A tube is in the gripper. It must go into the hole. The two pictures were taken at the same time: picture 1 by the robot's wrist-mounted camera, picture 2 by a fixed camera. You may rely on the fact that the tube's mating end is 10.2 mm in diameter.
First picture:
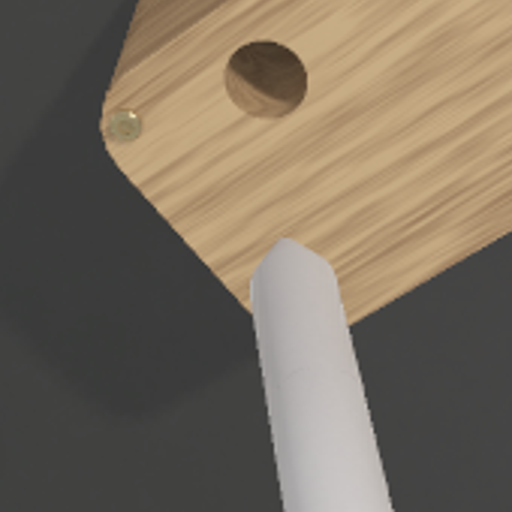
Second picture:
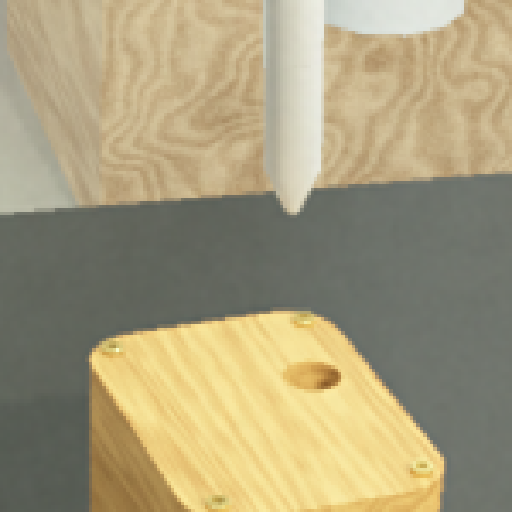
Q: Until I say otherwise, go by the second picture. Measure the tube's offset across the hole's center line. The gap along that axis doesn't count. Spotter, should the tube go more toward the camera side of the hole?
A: No

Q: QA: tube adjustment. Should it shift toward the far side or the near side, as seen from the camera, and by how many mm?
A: Far side, 3.5 mm

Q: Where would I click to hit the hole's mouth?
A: [312, 375]

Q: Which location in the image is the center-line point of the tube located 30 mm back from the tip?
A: [293, 62]

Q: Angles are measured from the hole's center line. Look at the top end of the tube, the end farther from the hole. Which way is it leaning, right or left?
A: Left

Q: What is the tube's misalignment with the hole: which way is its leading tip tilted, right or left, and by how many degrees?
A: Right, 2 degrees

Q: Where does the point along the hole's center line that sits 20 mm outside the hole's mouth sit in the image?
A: [318, 280]

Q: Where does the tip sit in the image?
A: [292, 209]

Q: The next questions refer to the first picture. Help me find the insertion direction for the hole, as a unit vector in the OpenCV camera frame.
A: [0.00, -0.66, 0.76]

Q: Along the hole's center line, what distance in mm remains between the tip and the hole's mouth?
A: 35.7 mm

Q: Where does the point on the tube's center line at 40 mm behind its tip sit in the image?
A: [326, 453]

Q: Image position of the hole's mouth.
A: [265, 80]

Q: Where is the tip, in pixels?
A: [285, 246]

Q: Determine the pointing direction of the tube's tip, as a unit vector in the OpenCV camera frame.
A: [-0.16, -0.65, 0.74]

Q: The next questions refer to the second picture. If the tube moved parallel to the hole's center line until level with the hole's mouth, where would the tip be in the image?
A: [283, 383]

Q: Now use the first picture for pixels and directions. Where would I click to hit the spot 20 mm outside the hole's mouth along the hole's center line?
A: [254, 150]

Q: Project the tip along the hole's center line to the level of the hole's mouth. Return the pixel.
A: [300, 111]

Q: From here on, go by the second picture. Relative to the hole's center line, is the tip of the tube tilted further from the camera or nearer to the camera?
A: Further

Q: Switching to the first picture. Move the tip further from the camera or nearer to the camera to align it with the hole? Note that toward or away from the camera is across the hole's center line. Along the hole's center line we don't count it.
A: Nearer

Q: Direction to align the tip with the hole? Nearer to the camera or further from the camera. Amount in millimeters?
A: Nearer, 3.7 mm
